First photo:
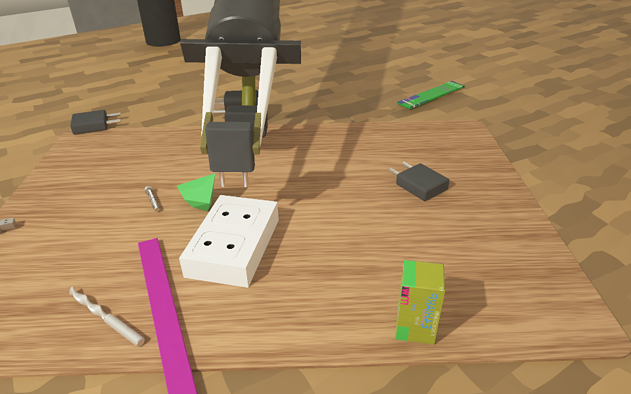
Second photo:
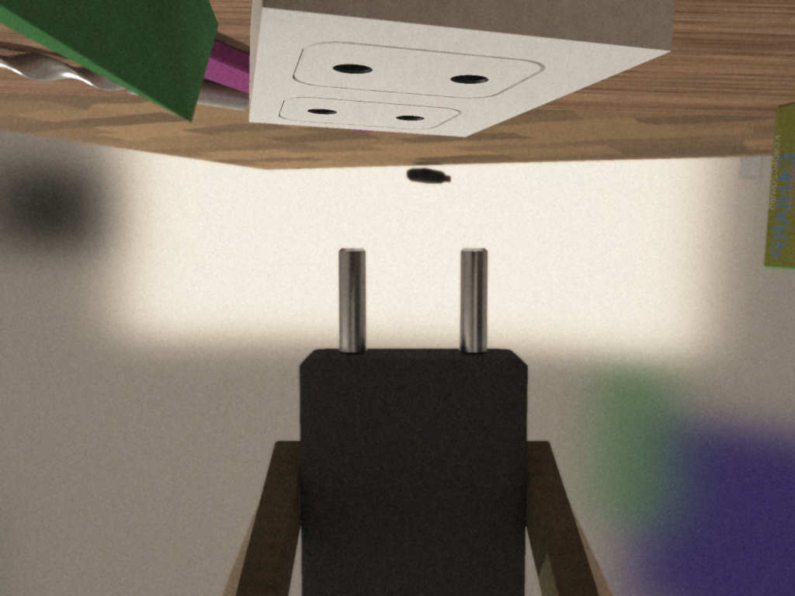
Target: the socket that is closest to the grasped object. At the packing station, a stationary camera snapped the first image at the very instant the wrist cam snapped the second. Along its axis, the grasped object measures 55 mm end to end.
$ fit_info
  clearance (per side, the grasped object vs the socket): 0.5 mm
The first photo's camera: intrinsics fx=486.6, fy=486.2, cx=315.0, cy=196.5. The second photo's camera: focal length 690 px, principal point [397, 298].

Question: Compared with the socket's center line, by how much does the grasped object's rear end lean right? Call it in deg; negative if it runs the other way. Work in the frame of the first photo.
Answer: 2.0
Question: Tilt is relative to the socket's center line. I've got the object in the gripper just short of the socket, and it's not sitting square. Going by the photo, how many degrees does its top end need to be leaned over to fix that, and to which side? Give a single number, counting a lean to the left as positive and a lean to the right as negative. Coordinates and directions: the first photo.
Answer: 2.0°
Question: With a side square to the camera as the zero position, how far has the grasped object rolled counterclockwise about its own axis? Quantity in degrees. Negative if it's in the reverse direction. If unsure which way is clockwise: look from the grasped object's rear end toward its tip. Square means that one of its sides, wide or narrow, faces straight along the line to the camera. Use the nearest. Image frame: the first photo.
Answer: -9.7
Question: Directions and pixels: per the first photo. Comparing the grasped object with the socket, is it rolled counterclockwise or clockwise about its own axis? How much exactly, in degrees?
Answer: Counterclockwise, 13.1°
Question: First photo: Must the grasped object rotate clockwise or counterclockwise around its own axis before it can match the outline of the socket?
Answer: Clockwise
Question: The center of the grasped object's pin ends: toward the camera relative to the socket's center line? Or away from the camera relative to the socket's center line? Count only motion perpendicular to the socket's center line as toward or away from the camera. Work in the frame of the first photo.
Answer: Away
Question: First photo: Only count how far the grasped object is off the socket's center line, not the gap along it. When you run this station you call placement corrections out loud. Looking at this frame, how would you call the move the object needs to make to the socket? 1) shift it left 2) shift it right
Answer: 1
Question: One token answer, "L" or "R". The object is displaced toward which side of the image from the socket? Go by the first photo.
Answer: R
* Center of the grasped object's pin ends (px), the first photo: [234, 185]
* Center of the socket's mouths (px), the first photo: [236, 215]
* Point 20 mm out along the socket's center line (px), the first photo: [233, 195]
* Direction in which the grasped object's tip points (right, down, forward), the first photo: [-0.02, 0.82, 0.57]
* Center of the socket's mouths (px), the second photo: [412, 74]
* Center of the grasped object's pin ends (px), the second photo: [413, 247]
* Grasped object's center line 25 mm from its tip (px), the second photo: [412, 406]
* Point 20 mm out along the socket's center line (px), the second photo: [407, 202]
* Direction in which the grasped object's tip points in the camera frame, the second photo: [0.00, -1.00, -0.07]
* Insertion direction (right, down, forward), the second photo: [0.03, -1.00, -0.09]
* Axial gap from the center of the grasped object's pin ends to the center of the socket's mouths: 27.3 mm
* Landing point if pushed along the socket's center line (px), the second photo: [419, 68]
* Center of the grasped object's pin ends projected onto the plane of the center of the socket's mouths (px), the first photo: [237, 212]
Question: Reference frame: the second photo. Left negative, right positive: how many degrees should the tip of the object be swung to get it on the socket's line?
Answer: 1.9°
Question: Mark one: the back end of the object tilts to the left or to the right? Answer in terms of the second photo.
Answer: right
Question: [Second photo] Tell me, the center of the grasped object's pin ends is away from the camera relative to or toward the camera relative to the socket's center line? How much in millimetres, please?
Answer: Toward, 3.7 mm
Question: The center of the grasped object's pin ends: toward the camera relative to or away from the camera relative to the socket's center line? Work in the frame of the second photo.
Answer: Toward
